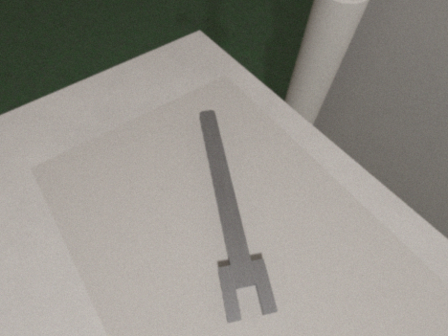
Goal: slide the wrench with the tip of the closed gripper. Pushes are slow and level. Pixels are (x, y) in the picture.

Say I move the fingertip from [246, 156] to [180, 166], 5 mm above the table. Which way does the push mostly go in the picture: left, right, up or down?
left

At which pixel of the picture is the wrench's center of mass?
[227, 205]

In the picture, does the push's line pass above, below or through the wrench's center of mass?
Above it

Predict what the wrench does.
It slides, and turns counterclockwise by about 25° (seen from above).
